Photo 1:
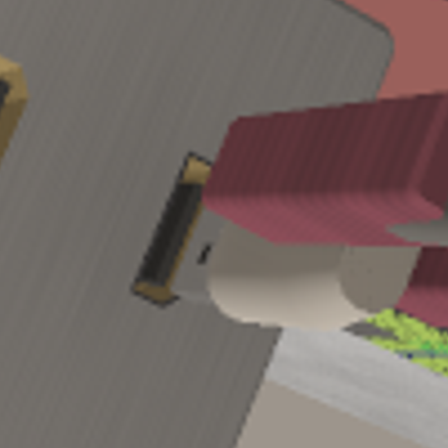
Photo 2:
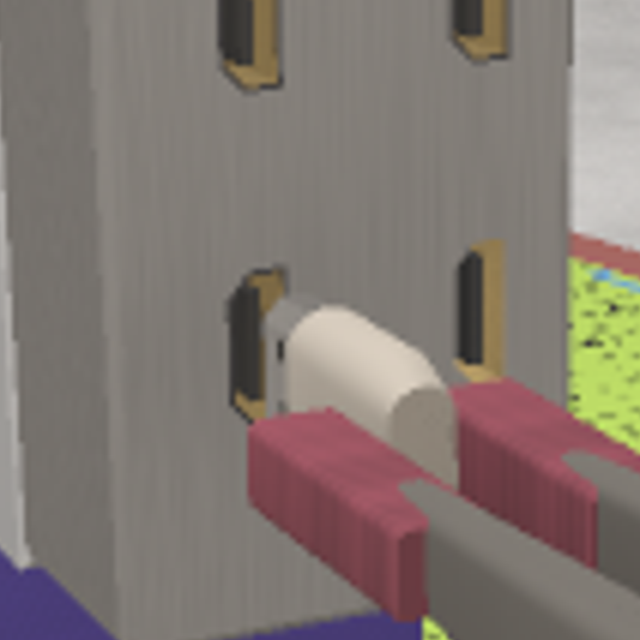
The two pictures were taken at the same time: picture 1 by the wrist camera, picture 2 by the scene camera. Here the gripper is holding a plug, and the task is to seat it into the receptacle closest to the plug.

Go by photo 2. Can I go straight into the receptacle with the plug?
Yes. It's lined up and straight, so push it straight in.
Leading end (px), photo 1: [214, 234]
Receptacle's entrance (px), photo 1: [184, 233]
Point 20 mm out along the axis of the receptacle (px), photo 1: [290, 234]
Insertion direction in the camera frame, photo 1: [-0.31, 0.00, 0.95]
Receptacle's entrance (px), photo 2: [259, 348]
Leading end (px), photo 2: [286, 365]
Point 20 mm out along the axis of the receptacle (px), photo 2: [347, 408]
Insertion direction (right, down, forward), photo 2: [-0.35, -0.31, 0.88]
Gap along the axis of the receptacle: 6.3 mm
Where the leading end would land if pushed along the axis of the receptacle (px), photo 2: [259, 348]
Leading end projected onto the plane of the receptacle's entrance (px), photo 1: [184, 234]
